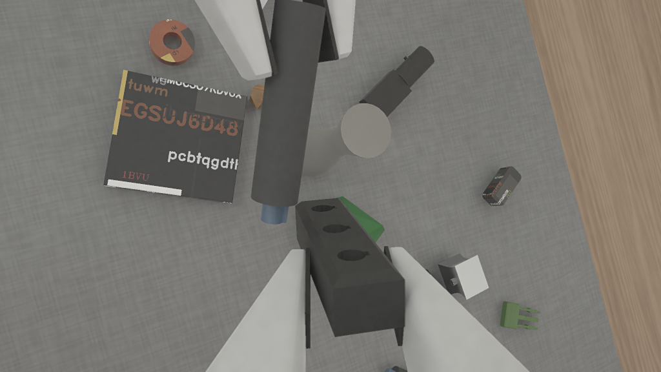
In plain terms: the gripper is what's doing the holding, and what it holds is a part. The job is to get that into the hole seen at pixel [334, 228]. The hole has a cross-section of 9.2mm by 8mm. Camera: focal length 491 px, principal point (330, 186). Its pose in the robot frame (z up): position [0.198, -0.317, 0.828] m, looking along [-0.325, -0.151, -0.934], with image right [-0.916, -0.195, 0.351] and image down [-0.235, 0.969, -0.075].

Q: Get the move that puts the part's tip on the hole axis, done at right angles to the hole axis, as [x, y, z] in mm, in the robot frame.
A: [-18.6, -5.7, 4.6]

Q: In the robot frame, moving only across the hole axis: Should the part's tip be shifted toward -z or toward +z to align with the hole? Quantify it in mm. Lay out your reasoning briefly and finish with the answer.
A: Move to the right ≈ 19.9 mm, along [-0.92, -0.26, 0.30]
Move further from the camera ≈ 1.5 mm, along [-0.19, -0.38, -0.91]
z: 19.9 × 0.3 + 1.5 × -0.91 = 4.6 mm
Answer: +z, 4.6 mm

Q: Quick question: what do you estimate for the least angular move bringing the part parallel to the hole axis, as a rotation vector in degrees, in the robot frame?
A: [1, 4, 10]

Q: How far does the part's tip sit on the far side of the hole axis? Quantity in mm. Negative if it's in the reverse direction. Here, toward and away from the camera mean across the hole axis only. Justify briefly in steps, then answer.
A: Tip at (271, 220), hole at (334, 228)
Gap along the axis ≈ 4.4 mm
Pushed straight in, it lands at (272, 233)
Its miss has a component of 1.6 px nearer to the camera
Scale that way ≈ 1.09 px/mm
Offset = 1.6 / 1.09 = 1.5 mm
Answer: -1.5

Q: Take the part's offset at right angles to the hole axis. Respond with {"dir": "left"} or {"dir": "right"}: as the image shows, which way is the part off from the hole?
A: {"dir": "left"}

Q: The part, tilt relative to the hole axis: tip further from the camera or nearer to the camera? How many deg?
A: nearer, 1°

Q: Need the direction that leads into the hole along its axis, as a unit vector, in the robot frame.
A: [-0.35, 0.89, -0.30]

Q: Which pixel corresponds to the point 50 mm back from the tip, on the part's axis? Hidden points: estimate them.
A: (293, 58)

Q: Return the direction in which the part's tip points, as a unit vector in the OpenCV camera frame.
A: [-0.15, 0.96, 0.22]
